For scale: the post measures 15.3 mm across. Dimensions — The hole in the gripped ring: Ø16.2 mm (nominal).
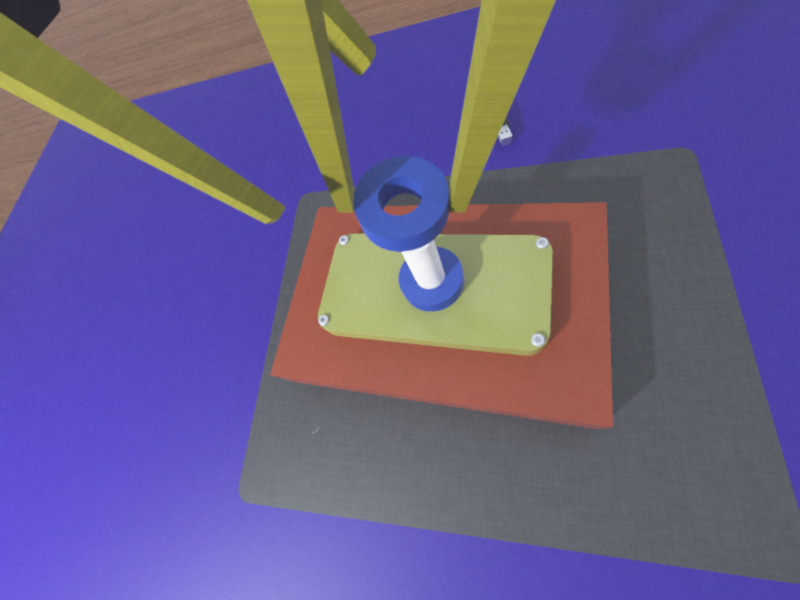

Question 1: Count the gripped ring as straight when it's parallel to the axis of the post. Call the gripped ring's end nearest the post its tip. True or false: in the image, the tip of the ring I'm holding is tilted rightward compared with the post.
False
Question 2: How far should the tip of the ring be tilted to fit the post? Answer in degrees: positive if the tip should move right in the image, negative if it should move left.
+5°
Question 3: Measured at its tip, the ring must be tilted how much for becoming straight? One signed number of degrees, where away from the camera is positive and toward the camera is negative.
-5°
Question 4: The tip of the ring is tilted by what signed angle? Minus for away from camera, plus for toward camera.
-5°
